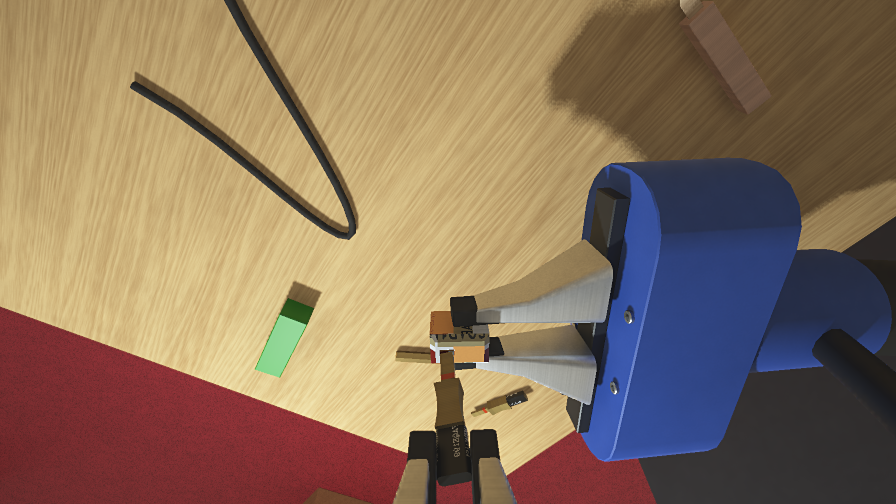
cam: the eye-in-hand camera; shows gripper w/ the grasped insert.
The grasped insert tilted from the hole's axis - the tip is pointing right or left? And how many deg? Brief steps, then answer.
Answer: Tip at (446, 354)
30 mm back along its center line: (451, 423)
If it were straight, that would be at (447, 418)
The difference has a component of 4.2 px right
At about 3.2 px/mm, that's 4.2 / 3.2 = 1.3 mm
Its back end leans asin(1.3 / 30) = 2° that way, so its tip points left
So: 2° left
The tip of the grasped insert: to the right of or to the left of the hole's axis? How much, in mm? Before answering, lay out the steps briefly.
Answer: Tip at (446, 354), hole at (446, 352)
Gap along the axis ≈ 3.2 mm
Pushed straight in, it lands at (446, 348)
Its miss has a component of 0.3 px left
Scale that way ≈ 2.56 px/mm
Offset = 0.3 / 2.56 = 0.1 mm
So: 0.1 mm left
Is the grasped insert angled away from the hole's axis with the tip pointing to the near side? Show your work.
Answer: Tip at (446, 354)
30 mm back along its center line: (451, 423)
If it were straight, that would be at (447, 418)
The difference has a component of 5.7 px to the far side
At about 2.32 px/mm, that's 5.7 / 2.32 = 2.5 mm
Its back end leans asin(2.5 / 30) = 5° that way, so its tip points to the near side
So: Yes
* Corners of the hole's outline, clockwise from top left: (439, 350), (454, 349), (454, 355), (439, 355)
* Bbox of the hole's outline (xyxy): [439, 349, 454, 355]
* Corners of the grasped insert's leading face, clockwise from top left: (439, 353), (452, 351), (453, 354), (441, 357)
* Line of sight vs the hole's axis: 39°
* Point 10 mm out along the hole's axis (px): (447, 370)
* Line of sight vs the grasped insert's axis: 44°
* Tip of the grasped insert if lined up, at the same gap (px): (447, 358)
